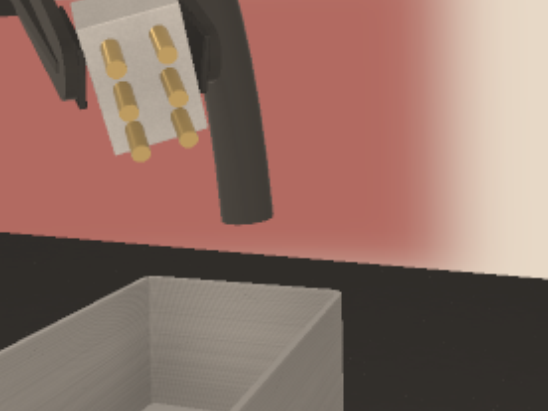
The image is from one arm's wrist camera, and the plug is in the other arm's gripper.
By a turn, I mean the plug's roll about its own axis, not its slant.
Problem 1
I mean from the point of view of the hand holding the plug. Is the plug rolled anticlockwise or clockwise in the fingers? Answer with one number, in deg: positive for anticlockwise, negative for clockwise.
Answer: -14
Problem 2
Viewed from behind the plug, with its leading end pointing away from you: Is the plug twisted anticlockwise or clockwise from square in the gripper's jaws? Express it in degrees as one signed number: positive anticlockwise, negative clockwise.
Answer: -14
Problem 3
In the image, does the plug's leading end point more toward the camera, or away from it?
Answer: Toward
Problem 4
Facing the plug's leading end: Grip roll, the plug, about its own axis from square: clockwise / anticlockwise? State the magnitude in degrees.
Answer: Anticlockwise, 14°
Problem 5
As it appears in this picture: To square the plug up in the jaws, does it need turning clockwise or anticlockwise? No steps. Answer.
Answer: Clockwise
